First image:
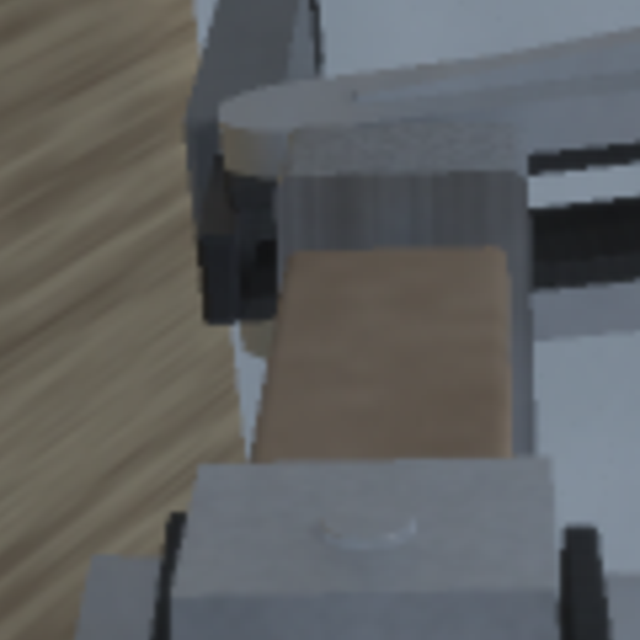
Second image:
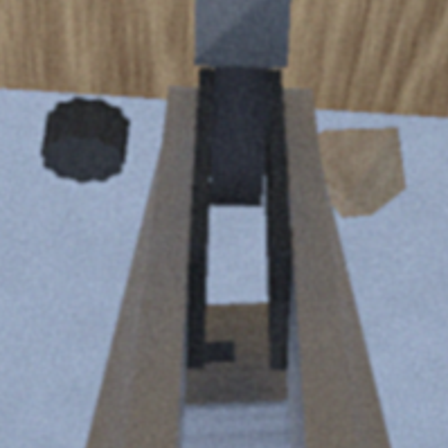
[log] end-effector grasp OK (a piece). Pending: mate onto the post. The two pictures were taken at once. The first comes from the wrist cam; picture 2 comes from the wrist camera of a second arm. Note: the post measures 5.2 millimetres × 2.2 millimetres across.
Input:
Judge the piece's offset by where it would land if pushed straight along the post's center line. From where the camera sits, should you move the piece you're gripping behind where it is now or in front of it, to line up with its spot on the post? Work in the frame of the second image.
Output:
Behind
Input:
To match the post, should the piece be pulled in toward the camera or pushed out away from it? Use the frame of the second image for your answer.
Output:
Pushed out
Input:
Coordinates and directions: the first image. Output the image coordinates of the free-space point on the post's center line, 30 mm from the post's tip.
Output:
[178, 483]
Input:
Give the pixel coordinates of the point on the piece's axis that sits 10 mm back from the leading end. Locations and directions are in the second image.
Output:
[205, 430]
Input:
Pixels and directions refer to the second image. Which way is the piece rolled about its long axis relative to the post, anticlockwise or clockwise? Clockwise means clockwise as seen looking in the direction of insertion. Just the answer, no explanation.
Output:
clockwise
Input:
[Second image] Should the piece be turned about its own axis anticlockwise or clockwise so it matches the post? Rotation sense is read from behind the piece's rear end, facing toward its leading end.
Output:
anticlockwise
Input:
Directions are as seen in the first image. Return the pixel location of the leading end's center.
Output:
[410, 266]
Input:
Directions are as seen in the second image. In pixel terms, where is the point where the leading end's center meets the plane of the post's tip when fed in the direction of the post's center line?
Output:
[207, 282]
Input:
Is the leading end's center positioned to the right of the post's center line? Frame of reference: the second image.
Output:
no
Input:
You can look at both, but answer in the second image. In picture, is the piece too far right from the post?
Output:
No
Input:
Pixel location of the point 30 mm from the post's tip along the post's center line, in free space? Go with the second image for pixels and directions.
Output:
[229, 430]
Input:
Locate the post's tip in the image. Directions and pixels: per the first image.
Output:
[219, 282]
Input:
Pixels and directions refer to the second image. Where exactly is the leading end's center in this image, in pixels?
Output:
[206, 352]
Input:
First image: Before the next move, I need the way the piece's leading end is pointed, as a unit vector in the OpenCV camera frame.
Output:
[0.02, -0.11, 0.99]
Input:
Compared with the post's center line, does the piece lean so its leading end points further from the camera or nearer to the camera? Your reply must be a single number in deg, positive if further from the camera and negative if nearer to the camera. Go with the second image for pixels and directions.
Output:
-1
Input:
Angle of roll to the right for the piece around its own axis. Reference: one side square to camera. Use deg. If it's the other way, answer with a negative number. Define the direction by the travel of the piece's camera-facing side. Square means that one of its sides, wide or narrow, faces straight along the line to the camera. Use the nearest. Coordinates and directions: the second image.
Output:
2
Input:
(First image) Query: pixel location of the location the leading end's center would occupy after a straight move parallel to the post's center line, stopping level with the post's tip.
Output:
[411, 219]
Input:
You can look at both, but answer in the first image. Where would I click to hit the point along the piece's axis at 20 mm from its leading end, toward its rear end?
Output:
[399, 402]
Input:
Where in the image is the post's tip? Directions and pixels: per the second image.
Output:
[236, 203]
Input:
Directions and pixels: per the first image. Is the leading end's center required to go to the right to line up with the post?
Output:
no
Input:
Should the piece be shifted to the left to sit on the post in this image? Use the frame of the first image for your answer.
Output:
Yes
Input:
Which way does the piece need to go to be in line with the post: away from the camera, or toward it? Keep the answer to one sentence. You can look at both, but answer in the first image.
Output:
It needs to go away from the camera.
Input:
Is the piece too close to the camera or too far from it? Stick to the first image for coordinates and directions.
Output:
Too close
